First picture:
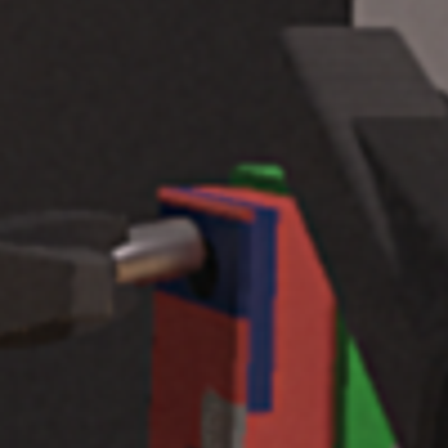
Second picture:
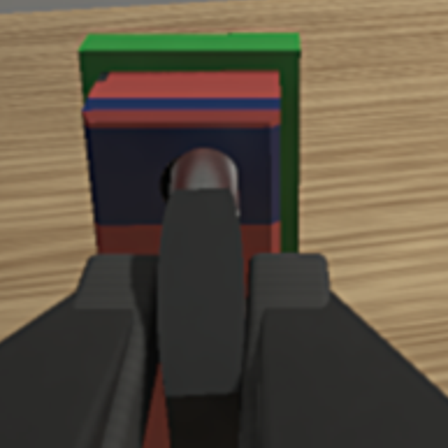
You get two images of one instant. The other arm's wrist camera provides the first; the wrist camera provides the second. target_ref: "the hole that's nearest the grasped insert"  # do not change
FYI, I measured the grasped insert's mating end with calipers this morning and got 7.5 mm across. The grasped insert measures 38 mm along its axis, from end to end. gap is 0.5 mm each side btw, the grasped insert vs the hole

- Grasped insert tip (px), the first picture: [187, 245]
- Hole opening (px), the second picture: [195, 186]
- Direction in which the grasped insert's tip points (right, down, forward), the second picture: [-0.07, -0.58, 0.81]

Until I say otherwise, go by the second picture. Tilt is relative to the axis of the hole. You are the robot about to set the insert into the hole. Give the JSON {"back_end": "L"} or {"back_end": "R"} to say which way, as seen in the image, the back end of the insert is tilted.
{"back_end": "R"}
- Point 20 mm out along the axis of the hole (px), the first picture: [74, 268]
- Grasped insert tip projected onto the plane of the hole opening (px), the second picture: [206, 162]
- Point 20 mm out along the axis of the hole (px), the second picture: [180, 274]
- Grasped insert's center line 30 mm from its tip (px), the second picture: [205, 366]

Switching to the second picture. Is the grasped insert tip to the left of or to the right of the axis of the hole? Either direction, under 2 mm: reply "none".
none

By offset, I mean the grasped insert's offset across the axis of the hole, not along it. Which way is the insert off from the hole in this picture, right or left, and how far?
Right, 0.7 mm

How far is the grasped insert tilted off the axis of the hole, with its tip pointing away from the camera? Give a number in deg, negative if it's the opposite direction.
-8.5

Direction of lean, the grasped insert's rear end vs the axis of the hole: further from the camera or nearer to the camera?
Further
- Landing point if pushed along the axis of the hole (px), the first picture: [207, 245]
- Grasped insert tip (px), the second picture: [204, 174]

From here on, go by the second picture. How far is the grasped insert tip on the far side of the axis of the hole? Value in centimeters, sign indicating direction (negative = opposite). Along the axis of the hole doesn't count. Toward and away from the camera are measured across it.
-0.35

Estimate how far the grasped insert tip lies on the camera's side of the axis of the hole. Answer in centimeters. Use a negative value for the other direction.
0.35
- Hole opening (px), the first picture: [201, 267]
